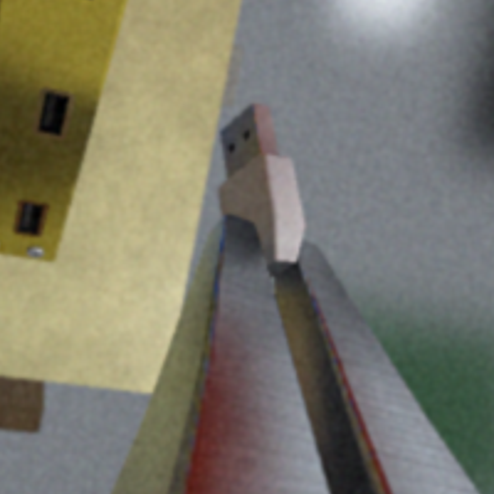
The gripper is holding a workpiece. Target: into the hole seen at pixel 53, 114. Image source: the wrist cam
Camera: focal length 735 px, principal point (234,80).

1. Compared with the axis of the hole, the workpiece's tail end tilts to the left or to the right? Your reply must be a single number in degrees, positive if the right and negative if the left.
9
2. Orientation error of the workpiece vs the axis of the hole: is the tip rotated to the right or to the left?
Left
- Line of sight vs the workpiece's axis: 61°
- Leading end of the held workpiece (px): (244,118)
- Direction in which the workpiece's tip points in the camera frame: [-0.14, -0.83, 0.53]
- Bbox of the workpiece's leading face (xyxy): [219, 101, 270, 134]
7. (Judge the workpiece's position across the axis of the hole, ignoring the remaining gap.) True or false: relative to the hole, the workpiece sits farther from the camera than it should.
False
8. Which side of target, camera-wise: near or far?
Near.
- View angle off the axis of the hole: 48°
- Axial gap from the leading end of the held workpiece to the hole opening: 3 mm
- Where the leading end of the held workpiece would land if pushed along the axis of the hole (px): (244,108)
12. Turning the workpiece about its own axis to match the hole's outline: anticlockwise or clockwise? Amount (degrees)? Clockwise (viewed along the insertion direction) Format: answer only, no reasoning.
14° anticlockwise
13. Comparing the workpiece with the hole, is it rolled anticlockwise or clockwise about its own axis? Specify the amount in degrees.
14° clockwise
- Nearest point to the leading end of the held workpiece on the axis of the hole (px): (51,124)
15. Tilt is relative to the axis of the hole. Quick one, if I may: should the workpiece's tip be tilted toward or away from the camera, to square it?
Away
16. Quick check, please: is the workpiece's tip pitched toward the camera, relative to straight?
Yes
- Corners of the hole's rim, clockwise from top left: (45,91), (70,96), (60,136), (37,131)
